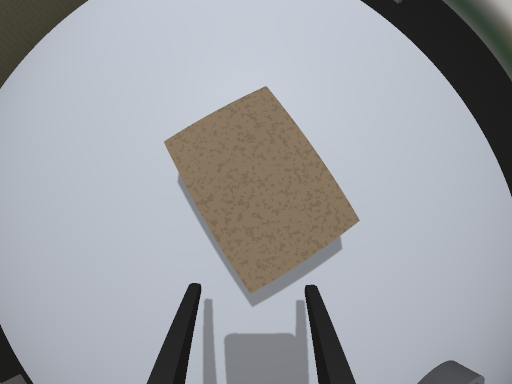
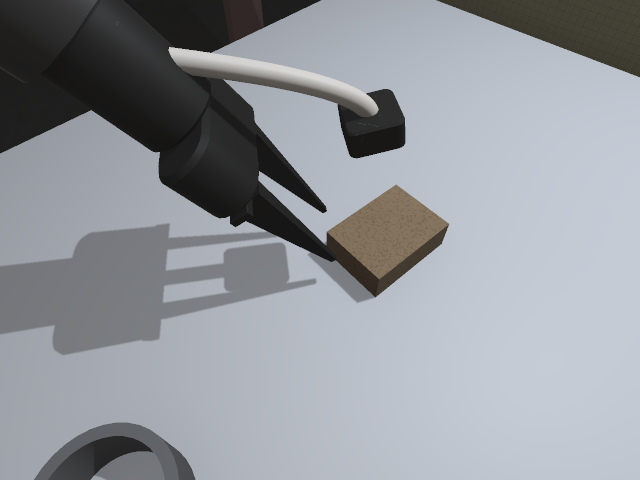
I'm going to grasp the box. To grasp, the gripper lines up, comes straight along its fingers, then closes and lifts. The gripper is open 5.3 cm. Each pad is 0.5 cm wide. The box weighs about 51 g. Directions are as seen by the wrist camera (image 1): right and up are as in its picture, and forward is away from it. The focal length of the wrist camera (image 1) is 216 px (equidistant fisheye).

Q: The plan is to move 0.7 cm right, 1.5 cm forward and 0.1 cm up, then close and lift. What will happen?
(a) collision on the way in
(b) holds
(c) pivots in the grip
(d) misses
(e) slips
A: e

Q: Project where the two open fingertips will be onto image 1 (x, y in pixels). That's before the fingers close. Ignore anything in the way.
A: (219, 274) and (311, 274)

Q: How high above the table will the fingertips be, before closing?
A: 1.5 cm

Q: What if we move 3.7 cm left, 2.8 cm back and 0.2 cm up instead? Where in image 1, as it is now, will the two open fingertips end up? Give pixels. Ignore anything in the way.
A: (110, 296) and (225, 314)

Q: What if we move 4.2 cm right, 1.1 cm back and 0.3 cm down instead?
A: (286, 304) and (385, 292)
